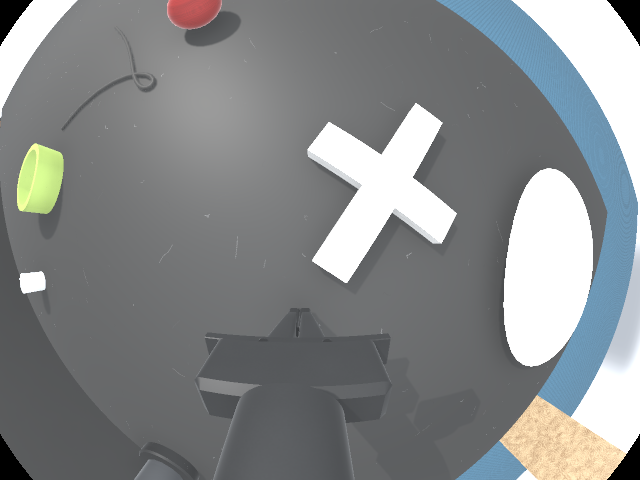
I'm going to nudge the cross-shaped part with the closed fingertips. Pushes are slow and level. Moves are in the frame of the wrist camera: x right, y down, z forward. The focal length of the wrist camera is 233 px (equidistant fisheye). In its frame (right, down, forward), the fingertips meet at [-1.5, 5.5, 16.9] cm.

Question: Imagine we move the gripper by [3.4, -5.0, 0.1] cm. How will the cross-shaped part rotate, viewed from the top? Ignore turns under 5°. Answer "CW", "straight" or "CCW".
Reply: straight
